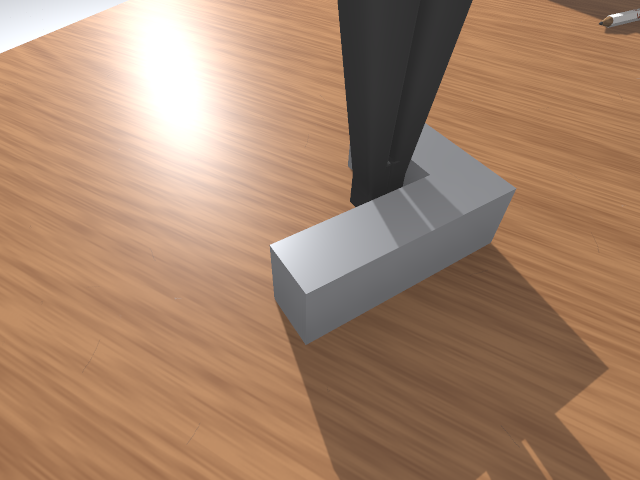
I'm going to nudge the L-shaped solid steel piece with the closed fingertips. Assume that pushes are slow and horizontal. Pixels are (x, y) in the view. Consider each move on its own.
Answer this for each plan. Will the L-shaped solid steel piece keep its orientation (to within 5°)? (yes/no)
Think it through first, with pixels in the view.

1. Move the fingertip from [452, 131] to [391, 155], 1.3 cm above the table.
Center of mass: [398, 210]
Looking along the push, its line passes 3.5 cm right of the center of mass.
Pushing on the right turns it counterclockwise.
Answer: no

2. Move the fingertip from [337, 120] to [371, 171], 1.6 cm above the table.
Center of mass: [398, 210]
The line of the push goes through the center of mass.
That leaves almost no lever to turn it.
Answer: yes
